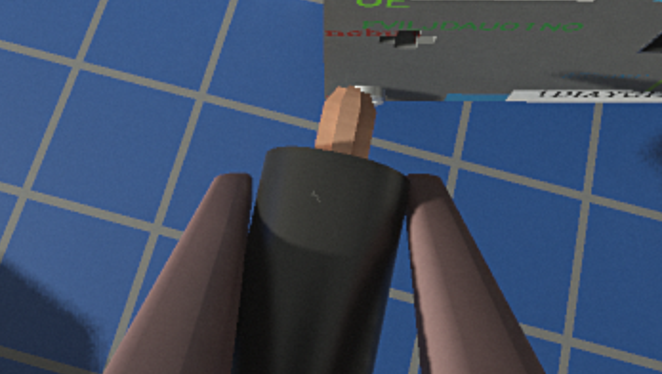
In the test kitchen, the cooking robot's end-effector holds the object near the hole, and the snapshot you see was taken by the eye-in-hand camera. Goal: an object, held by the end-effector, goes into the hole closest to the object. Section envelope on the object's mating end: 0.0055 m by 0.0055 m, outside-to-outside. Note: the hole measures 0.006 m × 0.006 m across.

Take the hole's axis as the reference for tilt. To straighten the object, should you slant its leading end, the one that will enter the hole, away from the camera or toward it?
toward
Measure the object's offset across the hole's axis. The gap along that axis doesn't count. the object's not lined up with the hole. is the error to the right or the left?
to the left
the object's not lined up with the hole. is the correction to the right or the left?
to the right
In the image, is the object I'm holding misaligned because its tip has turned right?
Yes
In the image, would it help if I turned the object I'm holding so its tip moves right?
No
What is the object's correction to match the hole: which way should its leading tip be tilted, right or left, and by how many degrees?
Left, 11 degrees
